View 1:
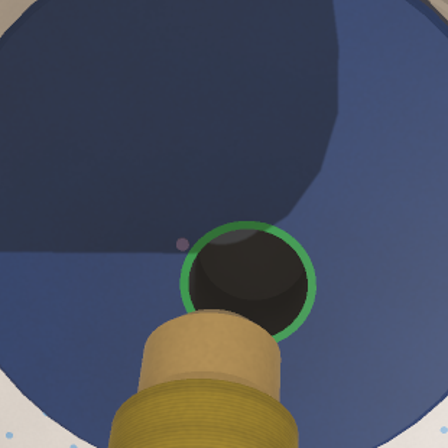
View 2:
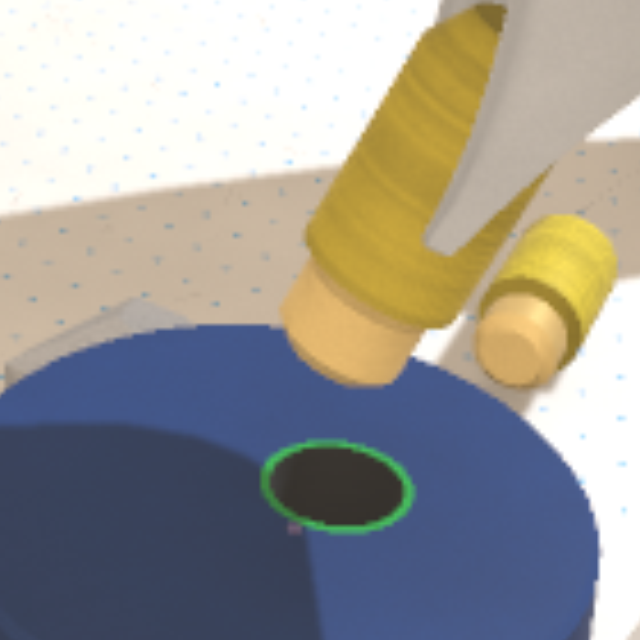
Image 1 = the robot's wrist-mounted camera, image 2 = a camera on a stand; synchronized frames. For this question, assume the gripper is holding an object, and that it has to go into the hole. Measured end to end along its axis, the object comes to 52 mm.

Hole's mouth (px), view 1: (248, 285)
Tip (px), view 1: (214, 339)
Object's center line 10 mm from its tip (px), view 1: (208, 405)
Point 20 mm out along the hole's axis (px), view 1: (238, 349)
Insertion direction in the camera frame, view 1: [0.01, -0.20, 0.98]
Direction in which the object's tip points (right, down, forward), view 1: [0.00, -0.60, 0.80]
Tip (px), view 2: (329, 355)
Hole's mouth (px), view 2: (336, 485)
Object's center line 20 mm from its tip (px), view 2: (402, 237)
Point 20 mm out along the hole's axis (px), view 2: (346, 360)
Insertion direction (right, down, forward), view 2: [-0.03, 0.95, 0.32]
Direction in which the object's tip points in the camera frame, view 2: [-0.45, 0.85, 0.28]
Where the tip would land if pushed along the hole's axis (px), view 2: (318, 498)
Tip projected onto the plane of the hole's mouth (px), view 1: (228, 268)

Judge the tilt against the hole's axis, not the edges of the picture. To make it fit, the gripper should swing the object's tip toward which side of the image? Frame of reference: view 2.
Right

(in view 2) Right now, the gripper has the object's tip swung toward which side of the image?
Left

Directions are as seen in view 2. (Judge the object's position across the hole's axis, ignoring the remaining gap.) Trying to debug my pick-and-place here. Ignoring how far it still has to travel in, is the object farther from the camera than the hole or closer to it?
Closer

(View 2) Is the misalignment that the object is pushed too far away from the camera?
No

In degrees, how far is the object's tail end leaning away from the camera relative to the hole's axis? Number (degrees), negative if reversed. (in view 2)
4

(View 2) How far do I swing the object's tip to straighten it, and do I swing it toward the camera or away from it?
4°, away from the camera

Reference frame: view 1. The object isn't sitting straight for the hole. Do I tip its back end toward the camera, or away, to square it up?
Toward
